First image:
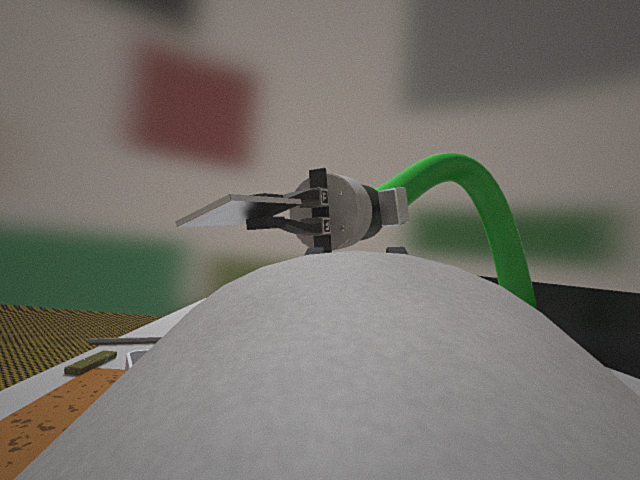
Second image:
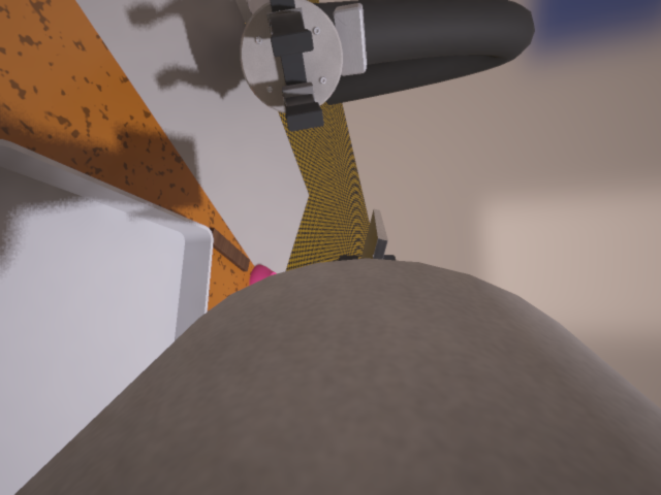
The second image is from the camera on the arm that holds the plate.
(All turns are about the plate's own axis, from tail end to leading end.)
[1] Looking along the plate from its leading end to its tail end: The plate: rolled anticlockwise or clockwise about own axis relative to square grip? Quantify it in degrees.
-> Anticlockwise, 14.5 degrees
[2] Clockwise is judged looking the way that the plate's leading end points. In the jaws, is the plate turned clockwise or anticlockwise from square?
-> Clockwise
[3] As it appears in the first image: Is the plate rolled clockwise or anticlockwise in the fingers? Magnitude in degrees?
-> Anticlockwise, 14.5 degrees
